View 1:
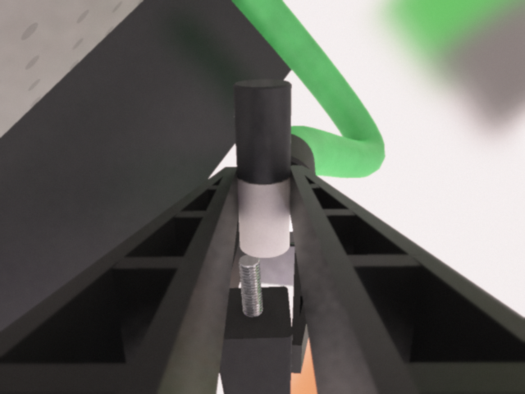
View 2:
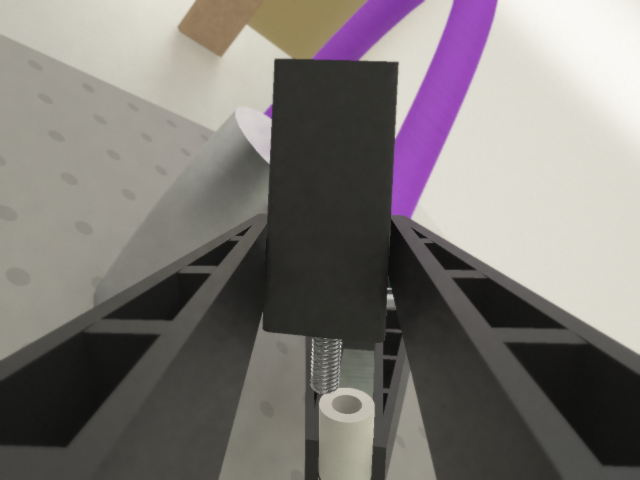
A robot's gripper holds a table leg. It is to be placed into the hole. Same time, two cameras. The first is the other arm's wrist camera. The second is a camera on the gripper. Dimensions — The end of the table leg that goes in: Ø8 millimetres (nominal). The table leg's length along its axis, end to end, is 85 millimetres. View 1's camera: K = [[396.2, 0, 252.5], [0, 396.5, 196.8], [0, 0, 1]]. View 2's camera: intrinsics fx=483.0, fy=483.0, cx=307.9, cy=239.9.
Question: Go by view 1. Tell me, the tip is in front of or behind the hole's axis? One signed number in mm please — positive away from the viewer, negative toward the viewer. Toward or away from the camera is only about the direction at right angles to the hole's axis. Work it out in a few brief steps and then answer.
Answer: Tip at [249, 259], hole at [264, 244]
Gap along the axis ≈ 11.7 mm
Pushed straight in, it lands at [248, 232]
Its miss has a component of 12.8 px away from the viewer
Scale that way ≈ 1.43 px/mm
Offset = 12.8 / 1.43 = 9.0 mm
Answer: 9.0
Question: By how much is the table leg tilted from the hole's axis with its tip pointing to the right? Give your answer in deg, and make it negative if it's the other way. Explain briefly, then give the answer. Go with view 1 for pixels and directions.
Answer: Tip at [249, 259]
50 mm back along its center line: [256, 359]
If it were straight, that would be at [252, 361]
The difference has a component of 4.1 px to the right
At about 2.38 px/mm, that's 4.1 / 2.38 = 1.7 mm
Its tail end leans asin(1.7 / 50) = 2° that way, so its tip points to the left
Answer: -2
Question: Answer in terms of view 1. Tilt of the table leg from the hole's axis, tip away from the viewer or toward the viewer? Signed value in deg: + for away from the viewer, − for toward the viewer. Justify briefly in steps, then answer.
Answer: Tip at [249, 259]
50 mm back along its center line: [256, 359]
If it were straight, that would be at [252, 361]
The difference has a component of 2.3 px away from the viewer
At about 1.85 px/mm, that's 2.3 / 1.85 = 1.2 mm
Its tail end leans asin(1.2 / 50) = 1° that way, so its tip points toward the viewer
Answer: -1
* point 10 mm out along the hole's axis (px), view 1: [264, 269]
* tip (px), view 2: [324, 386]
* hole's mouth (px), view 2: [346, 404]
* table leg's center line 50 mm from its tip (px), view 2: [332, 212]
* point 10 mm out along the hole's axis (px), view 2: [347, 375]
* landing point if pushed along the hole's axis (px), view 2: [324, 421]
